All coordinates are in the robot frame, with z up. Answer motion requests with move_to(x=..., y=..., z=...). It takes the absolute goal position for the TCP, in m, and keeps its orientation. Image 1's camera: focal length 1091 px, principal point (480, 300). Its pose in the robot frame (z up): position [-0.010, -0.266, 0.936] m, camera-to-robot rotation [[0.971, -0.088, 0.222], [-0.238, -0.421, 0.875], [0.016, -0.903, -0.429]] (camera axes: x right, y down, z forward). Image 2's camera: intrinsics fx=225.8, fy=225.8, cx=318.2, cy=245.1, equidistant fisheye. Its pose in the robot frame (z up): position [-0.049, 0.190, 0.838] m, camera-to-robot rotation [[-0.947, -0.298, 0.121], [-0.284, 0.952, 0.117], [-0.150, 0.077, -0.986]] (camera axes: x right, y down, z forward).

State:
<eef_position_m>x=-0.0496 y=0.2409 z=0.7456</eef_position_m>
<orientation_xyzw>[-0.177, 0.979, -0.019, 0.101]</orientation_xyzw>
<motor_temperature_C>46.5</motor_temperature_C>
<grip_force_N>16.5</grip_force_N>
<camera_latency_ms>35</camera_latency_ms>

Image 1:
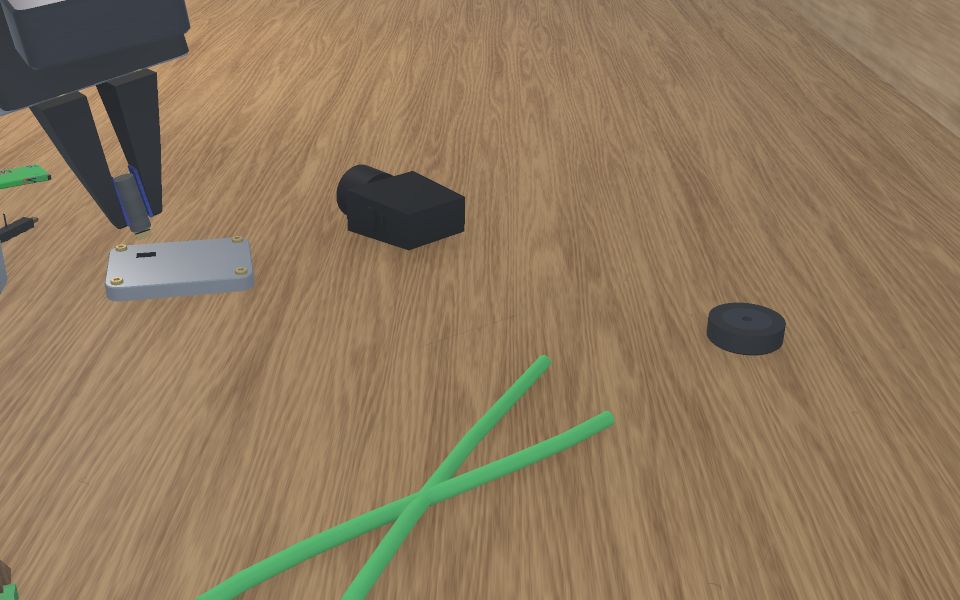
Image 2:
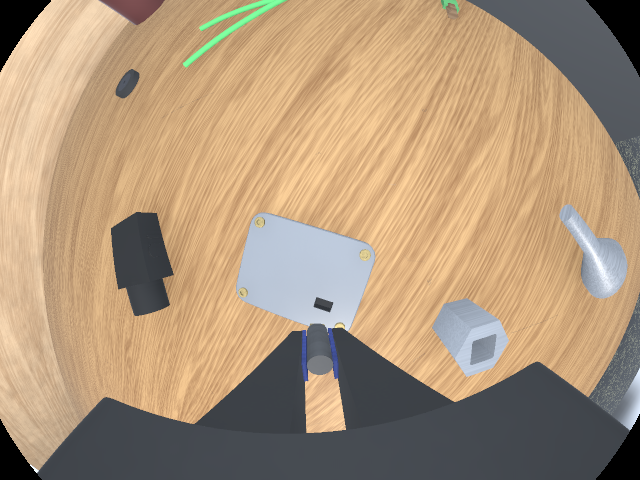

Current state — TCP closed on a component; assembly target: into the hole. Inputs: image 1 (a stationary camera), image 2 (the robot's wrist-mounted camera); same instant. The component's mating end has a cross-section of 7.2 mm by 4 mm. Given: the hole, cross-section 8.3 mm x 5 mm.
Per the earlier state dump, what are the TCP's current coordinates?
x=-0.0496 y=0.2409 z=0.7456
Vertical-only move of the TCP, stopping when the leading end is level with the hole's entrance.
move_to(x=-0.0496, y=0.2409, z=0.7409)
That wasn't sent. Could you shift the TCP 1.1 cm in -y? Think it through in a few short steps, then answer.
Now at x=-0.0496 y=0.2409 z=0.7456
Move by x=0.0000 y=-0.0110 z=0.0000
x: -0.0496 + 0.0000 = -0.0496
y: 0.2409 - 0.0110 = 0.2299
z: 0.7456 + 0.0000 = 0.7456
Final answer: move_to(x=-0.0496, y=0.2299, z=0.7456)
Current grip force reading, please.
16.5 N
